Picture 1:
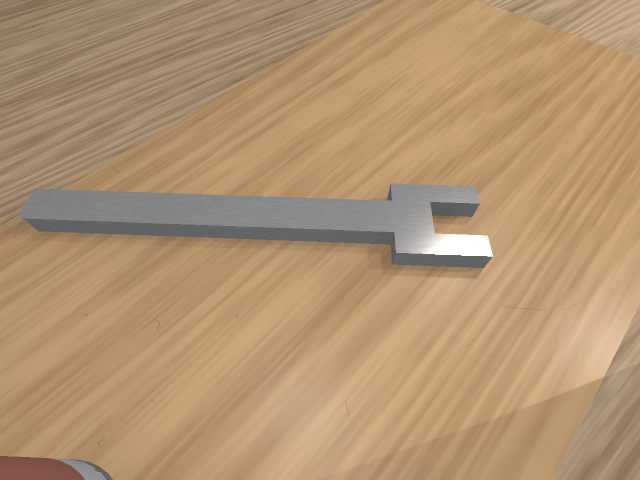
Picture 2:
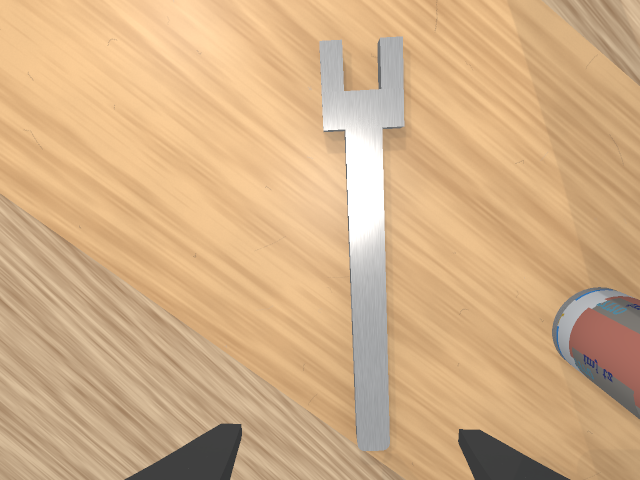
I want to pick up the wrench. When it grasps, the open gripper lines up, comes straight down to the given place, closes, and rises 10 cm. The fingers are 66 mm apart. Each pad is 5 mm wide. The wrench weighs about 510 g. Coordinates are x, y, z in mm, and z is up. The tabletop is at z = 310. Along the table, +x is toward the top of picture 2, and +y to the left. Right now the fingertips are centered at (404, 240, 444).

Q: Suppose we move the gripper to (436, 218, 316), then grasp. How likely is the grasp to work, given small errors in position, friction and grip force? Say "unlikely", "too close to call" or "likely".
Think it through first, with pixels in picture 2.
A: Open fingertips: (318, 248) and (431, 251)
Their height above the table: 6 mm
Way in: clear.
The fingers overlap it by 6 mm from their tips.
Width at the pads: 20 mm
Once gripped, the pads press on it about 5° from head-on.
Weight: about 510 g
Center of mass: (366, 240), 6 mm horizontally from the middle of where it's gripped
The pads can hold that.
Answer: likely

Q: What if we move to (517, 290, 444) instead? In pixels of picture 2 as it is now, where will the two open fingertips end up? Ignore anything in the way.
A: (36, 32) and (288, 37)

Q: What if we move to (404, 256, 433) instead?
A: (199, 409) and (399, 414)

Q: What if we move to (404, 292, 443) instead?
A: (71, 427) and (286, 432)

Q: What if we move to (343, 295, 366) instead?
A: (166, 446) and (296, 449)

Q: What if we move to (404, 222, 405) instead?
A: (306, 370) and (474, 374)

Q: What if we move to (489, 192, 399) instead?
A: (385, 149) and (562, 153)
